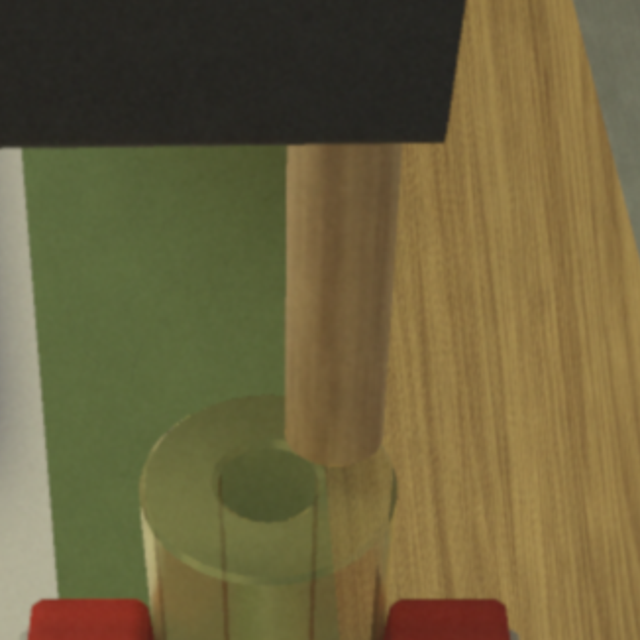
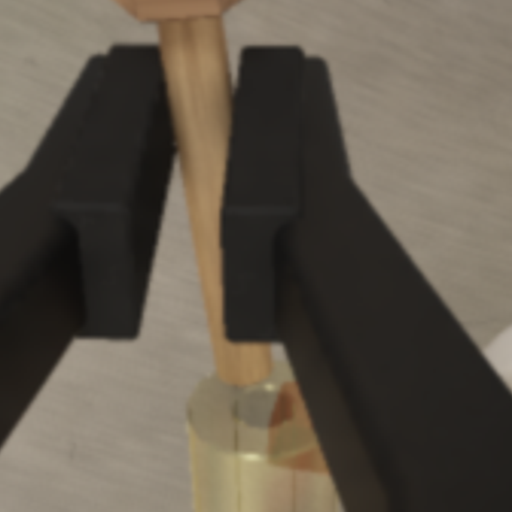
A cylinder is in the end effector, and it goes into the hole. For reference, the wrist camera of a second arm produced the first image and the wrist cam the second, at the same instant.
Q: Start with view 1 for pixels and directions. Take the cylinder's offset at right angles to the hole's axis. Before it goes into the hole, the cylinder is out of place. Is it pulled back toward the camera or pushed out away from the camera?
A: Pushed out
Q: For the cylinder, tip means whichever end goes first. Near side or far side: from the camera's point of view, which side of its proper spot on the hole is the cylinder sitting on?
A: Far side
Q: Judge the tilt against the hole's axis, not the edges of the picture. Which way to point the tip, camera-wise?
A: Away from the camera.
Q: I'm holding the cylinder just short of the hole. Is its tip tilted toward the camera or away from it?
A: Toward the camera.
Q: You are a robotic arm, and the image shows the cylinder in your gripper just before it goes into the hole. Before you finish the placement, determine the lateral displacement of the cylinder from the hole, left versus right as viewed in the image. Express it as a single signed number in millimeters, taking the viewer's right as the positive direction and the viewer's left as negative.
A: +4.7 mm
